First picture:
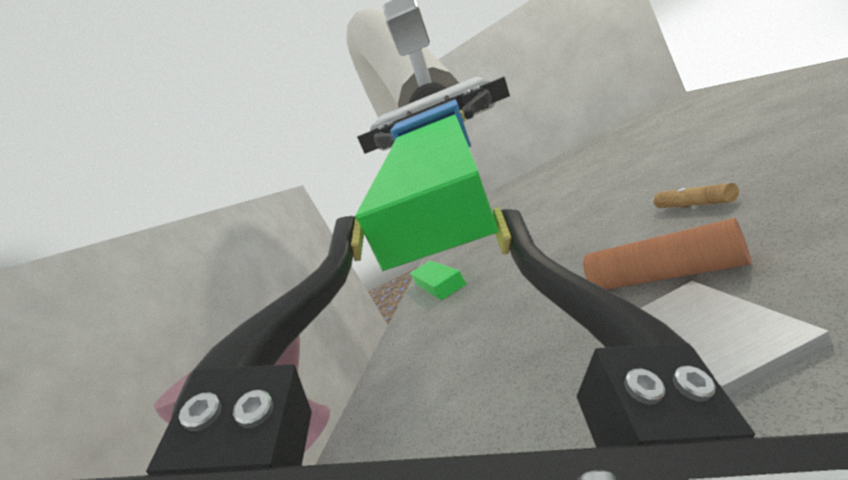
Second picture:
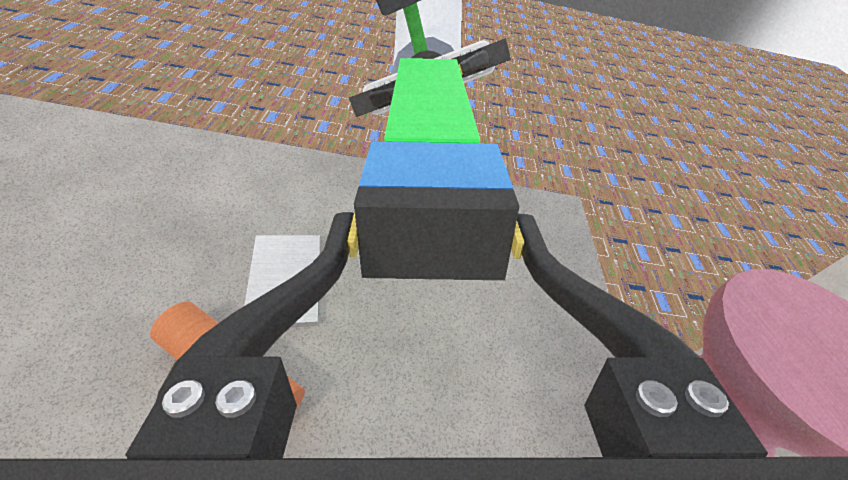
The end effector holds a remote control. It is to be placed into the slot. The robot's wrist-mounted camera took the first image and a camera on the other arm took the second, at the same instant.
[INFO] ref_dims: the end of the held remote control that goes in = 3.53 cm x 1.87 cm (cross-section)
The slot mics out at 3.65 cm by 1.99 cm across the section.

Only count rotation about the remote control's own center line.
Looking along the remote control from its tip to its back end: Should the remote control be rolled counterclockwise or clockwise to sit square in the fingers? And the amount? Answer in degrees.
20° counterclockwise
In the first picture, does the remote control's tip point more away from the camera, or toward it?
Away
